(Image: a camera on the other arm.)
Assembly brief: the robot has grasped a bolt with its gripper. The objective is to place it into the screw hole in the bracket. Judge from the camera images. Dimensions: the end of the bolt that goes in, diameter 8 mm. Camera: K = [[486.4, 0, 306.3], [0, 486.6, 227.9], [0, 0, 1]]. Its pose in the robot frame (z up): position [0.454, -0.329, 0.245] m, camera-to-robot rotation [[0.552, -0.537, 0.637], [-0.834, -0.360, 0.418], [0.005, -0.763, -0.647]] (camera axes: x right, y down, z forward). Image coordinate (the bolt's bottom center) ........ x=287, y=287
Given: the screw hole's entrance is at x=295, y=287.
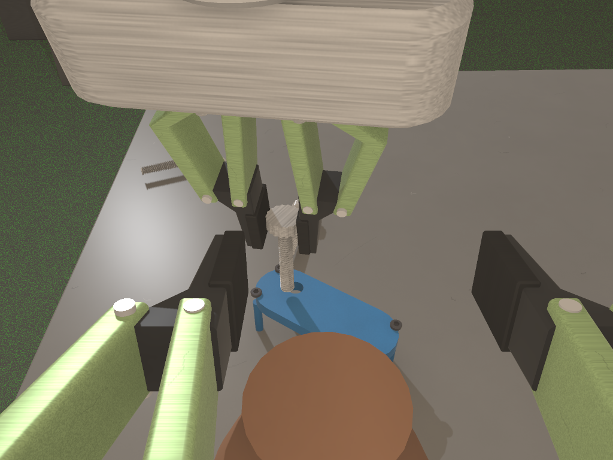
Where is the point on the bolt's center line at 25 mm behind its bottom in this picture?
x=286, y=256
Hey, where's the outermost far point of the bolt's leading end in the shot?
x=287, y=282
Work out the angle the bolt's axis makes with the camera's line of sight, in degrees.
43
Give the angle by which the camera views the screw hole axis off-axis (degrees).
43
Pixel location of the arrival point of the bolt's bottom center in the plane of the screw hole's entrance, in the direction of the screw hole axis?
x=287, y=293
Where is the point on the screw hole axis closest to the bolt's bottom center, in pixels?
x=295, y=282
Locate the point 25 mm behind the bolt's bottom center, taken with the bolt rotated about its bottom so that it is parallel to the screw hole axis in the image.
x=286, y=256
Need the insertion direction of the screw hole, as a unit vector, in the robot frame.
[0.00, 0.00, -1.00]
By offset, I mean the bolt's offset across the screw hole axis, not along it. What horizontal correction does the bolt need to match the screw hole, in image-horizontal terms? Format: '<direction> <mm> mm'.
right 4.8 mm
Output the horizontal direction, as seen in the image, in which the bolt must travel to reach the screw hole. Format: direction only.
right
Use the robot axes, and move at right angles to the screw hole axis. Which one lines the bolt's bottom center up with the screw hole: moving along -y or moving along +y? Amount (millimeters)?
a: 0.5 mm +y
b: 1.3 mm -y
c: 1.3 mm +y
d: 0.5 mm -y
b
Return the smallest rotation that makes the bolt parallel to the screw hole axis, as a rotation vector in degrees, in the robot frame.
[1, 0, 0]
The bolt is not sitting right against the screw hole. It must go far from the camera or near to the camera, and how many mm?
Far from the camera, by 4.4 mm.
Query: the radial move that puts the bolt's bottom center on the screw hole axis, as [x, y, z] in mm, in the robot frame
[6.3, -1.3, 0.0]
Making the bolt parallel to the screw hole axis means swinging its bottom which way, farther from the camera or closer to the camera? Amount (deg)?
1 degree farther
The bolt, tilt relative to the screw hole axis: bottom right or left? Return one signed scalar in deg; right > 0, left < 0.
+1
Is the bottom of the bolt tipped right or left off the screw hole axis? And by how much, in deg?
1 degree right
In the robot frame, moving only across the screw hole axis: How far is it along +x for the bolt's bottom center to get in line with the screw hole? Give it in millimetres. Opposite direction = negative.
+6.3
